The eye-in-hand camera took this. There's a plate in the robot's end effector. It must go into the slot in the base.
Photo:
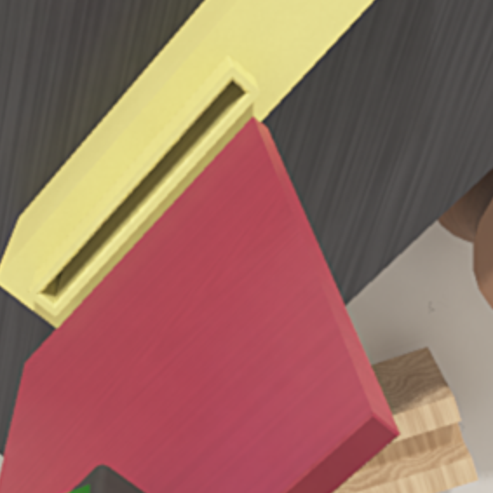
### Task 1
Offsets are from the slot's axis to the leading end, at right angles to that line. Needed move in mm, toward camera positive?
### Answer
-1.9 mm
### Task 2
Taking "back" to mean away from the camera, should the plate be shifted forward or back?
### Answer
back
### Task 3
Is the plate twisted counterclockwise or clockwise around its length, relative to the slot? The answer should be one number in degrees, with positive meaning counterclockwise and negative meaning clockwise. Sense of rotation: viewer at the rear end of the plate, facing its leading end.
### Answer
0.0
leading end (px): [139, 251]
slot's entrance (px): [138, 198]
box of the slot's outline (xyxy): [39, 80, 247, 305]
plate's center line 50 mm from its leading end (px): [137, 422]
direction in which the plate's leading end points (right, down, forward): [-0.02, -0.46, 0.89]
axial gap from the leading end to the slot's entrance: 31.0 mm
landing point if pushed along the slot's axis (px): [143, 189]
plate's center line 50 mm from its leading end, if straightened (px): [128, 421]
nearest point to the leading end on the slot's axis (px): [133, 262]
